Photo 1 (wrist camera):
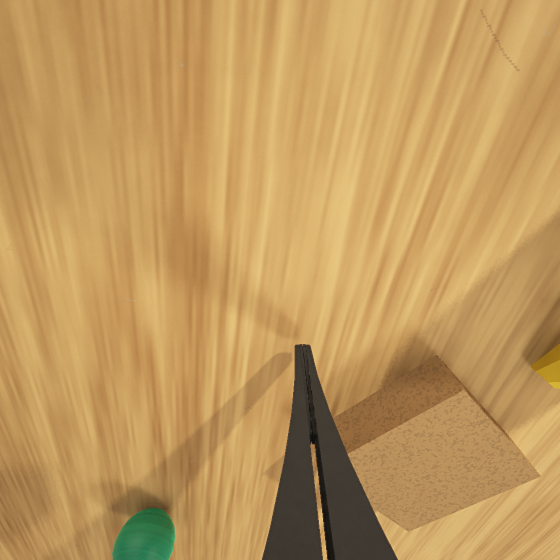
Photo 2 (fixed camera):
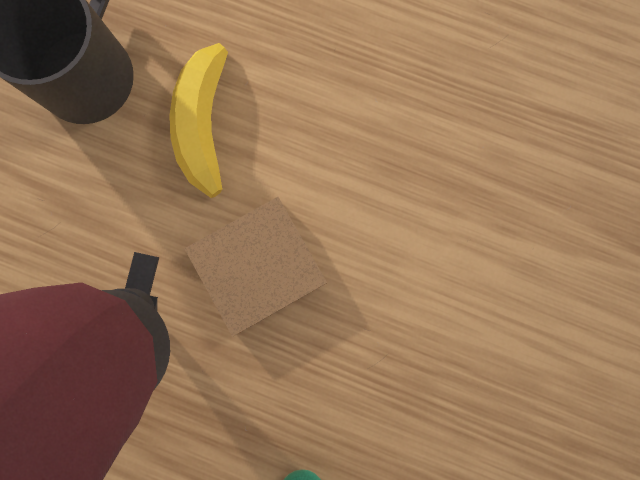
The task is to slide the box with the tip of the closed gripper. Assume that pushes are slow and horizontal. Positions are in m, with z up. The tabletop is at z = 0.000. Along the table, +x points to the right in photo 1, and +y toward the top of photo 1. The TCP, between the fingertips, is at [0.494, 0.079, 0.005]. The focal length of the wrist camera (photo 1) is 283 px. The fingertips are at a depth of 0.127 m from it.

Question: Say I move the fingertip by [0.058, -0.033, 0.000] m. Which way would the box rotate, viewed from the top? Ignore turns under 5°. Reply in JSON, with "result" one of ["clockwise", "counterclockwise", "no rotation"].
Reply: {"result": "clockwise"}

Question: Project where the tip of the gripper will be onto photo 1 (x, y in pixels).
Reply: [415, 398]

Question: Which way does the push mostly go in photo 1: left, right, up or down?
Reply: right

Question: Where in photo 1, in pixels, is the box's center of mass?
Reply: [421, 452]

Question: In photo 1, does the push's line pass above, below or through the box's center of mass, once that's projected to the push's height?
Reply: Above it

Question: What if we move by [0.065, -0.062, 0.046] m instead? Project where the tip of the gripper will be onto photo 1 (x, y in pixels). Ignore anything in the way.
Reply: [467, 543]

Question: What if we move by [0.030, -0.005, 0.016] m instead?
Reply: [378, 382]
